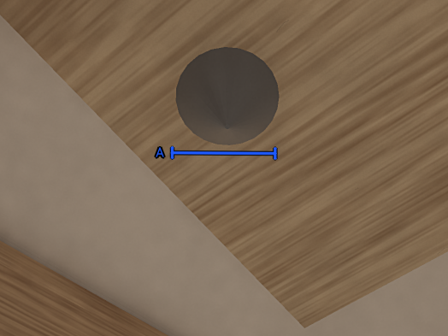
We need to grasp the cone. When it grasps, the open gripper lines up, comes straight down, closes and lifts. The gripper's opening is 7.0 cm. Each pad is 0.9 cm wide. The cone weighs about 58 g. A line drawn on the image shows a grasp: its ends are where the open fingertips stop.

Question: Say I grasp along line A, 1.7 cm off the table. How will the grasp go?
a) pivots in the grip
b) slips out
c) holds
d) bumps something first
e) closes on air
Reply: e
